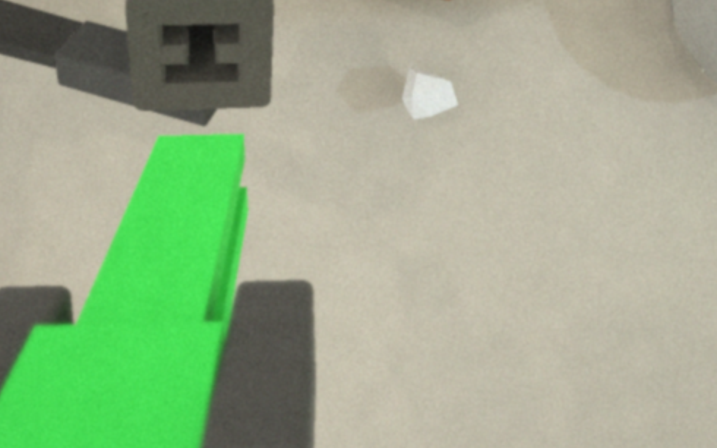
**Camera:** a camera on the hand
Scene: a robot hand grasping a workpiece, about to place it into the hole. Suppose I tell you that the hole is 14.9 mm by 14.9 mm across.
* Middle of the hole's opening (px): (201, 56)
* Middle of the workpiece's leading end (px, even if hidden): (204, 172)
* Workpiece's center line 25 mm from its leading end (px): (183, 243)
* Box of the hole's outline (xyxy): [162, 26, 239, 85]
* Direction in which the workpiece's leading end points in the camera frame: [0.00, -0.33, 0.95]
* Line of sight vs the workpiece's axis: 26°
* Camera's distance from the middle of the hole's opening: 19.0 cm

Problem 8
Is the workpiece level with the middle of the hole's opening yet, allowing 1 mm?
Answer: No
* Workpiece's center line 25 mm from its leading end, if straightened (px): (207, 289)
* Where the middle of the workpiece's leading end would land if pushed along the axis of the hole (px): (201, 56)

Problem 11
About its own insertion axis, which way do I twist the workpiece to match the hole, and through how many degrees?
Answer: Clockwise, through 4 degrees.

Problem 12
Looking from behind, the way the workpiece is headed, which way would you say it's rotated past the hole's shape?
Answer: Counterclockwise.

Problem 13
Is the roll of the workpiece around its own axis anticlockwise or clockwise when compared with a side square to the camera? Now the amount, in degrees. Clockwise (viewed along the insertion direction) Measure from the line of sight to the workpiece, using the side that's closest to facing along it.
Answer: 19° anticlockwise

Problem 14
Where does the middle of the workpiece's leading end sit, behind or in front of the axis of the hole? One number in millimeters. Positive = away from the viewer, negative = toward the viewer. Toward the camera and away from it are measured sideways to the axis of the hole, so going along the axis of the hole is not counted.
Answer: 0.0

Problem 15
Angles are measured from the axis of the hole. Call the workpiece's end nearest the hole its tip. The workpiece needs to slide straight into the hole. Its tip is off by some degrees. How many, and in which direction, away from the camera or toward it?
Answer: 21 degrees, away from the camera.

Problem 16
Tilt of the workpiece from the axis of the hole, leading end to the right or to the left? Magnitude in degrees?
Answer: 8° right

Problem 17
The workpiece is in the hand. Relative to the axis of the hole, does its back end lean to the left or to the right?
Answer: Left
